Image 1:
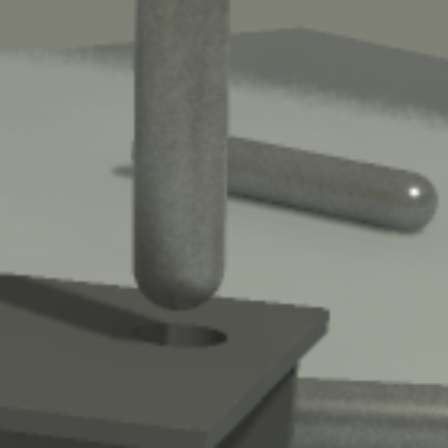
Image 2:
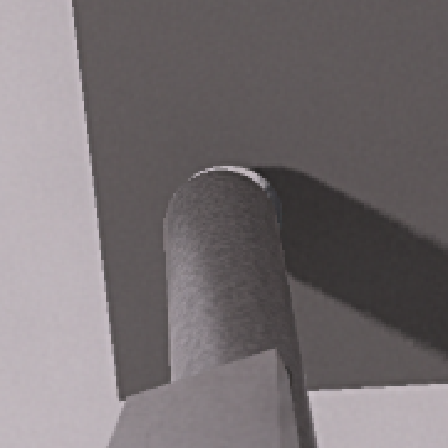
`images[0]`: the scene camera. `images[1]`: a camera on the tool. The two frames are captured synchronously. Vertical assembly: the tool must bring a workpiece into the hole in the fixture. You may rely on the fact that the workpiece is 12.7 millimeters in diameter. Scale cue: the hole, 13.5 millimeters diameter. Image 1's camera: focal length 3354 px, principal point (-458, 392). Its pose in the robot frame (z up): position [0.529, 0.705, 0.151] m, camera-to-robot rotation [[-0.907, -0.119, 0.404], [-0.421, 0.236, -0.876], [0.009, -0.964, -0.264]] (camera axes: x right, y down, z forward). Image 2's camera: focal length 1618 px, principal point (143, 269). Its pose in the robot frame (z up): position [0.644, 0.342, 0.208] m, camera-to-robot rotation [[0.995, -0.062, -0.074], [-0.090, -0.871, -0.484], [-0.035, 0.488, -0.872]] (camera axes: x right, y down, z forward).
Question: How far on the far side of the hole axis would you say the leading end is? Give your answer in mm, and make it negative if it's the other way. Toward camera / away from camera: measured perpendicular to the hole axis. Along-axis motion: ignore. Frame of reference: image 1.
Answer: -5
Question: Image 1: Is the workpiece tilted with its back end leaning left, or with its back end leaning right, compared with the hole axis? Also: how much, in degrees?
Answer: Left, 2.5°
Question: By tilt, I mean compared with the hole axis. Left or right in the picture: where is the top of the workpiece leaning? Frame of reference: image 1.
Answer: Left
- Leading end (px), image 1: (178, 308)
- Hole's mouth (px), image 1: (179, 335)
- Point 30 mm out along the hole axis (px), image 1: (192, 124)
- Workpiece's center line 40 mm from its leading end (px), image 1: (182, 21)
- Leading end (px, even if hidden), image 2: (218, 201)
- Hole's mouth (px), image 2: (226, 216)
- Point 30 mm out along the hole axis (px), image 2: (229, 350)
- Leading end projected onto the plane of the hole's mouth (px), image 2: (217, 182)
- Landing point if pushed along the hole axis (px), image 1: (176, 343)
